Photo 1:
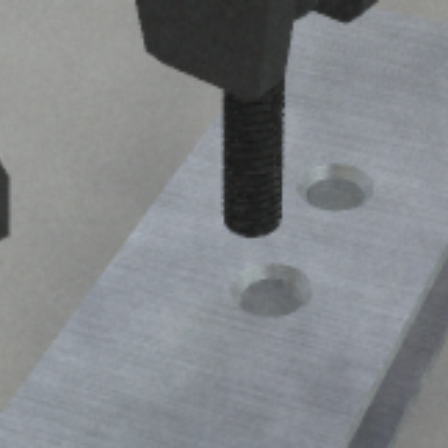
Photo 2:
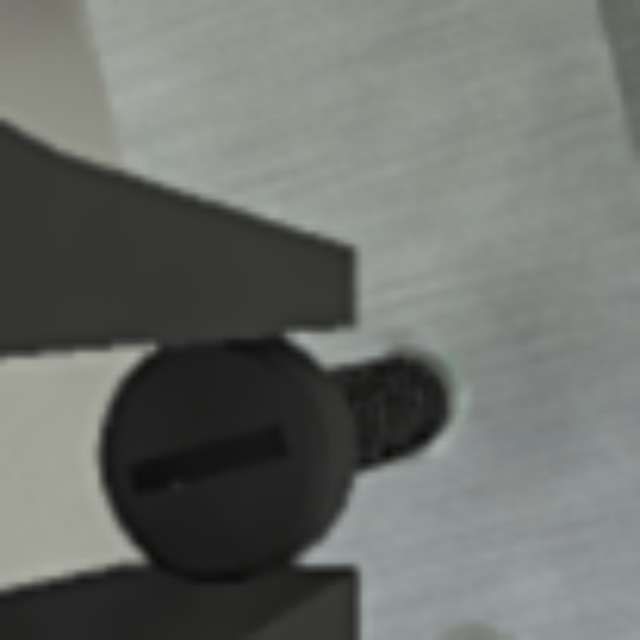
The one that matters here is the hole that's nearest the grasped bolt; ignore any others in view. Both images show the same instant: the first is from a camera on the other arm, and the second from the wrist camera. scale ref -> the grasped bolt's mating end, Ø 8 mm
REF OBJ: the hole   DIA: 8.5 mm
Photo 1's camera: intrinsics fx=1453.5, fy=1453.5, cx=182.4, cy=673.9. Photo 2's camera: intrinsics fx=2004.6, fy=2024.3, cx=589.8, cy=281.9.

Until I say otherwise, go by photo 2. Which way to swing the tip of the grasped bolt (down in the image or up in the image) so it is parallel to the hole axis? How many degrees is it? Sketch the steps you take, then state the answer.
Tip at (402, 404)
30 mm back along its center line: (252, 447)
If it were straight, that would be at (246, 438)
The difference has a component of 10.0 px down in the image
At about 15.92 px/mm, that's 10.0 / 15.92 = 0.6 mm
Its back end leans asin(0.6 / 30) = 1° that way, so its tip points up in the image
Answer: 1° down

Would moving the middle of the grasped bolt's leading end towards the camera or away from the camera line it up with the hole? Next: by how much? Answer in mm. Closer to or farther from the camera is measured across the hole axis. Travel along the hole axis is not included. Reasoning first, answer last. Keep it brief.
Photo 2: tip at (402, 404), hole at (403, 398)
Photo 1: tip at (252, 221), hole at (271, 289)
Let g be the gap along the axis, d the offset away from photo 2's camera, and s the offset downward in photo 2
s ≈ 0.5 mm
In photo 2 it looks 0.2 mm out along the axis: 0.33 g + 0.94 d = 0.2
In photo 1 it looks 8.9 mm out along the axis: 0.77 g - 0.26 d + 0.58 s = 8.9
Solving: g = 10.1 mm, d = -3.3 mm
Answer: 3.3 mm away

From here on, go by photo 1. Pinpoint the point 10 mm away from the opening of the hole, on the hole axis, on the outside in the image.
(273, 230)

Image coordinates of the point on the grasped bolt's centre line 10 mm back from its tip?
(252, 155)

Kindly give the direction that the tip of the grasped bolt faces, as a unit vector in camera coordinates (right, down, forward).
[0.03, 0.60, 0.80]

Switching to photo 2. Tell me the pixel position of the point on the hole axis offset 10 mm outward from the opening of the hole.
(361, 406)

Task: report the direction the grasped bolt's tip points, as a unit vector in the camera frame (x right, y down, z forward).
[0.23, -0.03, 0.97]

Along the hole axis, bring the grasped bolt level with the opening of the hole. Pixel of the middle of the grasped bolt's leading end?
(442, 396)

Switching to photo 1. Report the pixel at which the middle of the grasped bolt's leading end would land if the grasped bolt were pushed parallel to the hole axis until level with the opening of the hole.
(251, 281)
